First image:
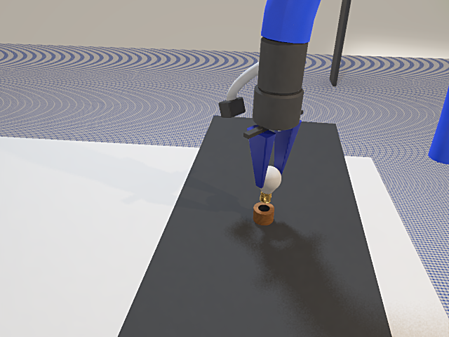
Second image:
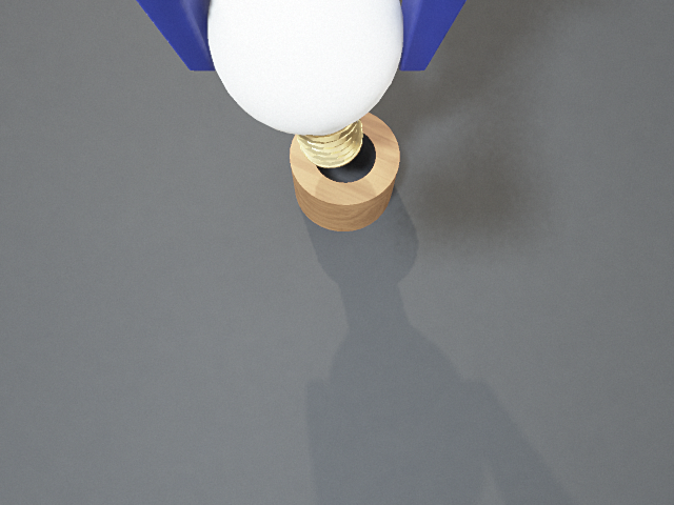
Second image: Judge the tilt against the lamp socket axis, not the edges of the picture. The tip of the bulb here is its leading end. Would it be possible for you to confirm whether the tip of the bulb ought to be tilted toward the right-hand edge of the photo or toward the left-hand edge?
It ought to be tilted toward the left-hand edge.
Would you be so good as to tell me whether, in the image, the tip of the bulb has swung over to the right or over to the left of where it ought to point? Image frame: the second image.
It has swung 7° over to the right.
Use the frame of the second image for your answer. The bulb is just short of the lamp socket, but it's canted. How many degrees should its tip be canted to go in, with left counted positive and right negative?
+7°
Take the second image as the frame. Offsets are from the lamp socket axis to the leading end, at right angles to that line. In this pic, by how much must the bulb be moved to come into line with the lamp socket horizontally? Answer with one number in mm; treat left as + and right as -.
-3.6 mm
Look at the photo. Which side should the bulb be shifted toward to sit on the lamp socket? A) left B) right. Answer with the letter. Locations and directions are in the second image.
B
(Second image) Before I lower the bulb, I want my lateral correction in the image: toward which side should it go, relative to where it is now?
The right.
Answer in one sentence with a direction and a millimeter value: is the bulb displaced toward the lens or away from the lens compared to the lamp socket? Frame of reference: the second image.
It is displaced 2.3 mm toward the lens.
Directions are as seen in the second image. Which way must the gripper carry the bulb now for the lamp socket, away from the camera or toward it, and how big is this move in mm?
Away from the camera, 2.3 mm.
